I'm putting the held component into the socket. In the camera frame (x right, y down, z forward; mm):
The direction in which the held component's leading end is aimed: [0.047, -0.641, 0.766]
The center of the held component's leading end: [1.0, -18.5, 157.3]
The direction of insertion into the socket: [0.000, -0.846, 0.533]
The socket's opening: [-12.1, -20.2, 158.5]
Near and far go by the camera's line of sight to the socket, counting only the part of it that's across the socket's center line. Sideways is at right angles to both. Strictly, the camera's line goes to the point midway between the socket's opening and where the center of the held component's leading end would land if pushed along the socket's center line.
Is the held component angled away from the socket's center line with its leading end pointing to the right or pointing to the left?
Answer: right
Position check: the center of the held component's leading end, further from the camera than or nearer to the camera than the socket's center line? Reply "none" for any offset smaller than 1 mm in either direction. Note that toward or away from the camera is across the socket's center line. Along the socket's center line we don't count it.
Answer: none
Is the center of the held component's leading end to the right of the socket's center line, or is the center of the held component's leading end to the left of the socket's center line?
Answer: right
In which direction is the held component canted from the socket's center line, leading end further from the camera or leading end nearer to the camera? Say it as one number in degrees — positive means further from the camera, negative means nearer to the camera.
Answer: 18
